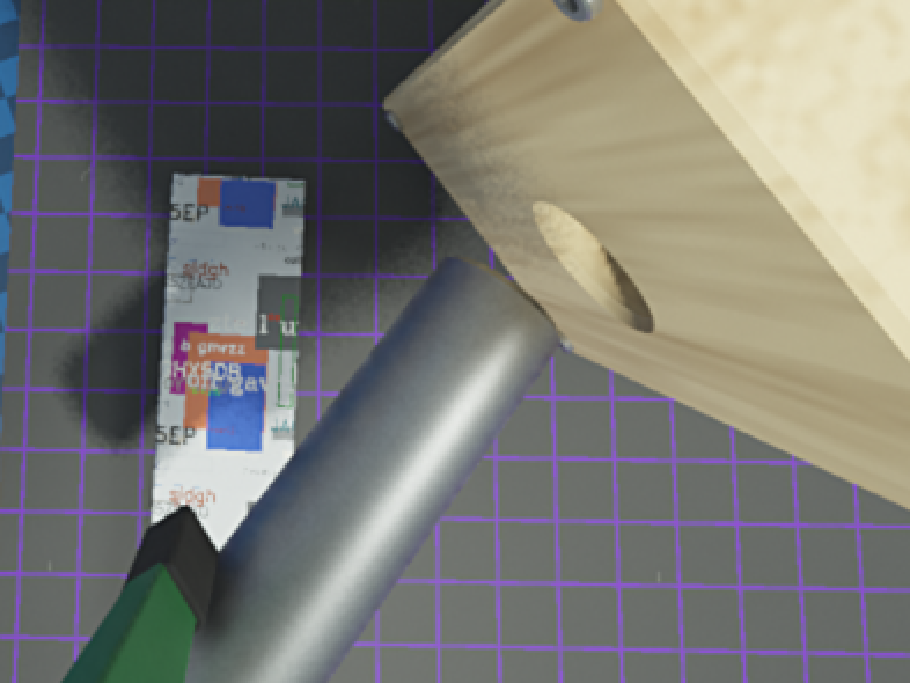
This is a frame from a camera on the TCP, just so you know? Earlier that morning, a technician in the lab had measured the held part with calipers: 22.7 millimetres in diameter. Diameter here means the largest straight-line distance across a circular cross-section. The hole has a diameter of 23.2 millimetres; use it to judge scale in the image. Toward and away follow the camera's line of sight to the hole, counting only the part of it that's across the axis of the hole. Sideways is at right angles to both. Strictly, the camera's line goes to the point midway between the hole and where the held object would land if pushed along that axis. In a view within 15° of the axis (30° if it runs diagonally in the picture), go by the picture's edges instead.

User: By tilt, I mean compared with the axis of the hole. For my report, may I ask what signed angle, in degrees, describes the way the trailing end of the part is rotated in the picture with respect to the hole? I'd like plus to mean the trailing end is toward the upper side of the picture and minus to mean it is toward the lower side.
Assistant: -14.9°

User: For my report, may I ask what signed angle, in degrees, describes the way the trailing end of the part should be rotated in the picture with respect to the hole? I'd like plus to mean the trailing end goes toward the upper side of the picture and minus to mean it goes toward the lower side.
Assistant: +14.9°

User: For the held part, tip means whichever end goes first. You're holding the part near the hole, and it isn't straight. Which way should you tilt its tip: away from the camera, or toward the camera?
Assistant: toward

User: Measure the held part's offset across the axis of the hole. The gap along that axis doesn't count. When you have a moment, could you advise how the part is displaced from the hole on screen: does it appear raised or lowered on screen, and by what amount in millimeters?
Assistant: Raised, 4.6 mm
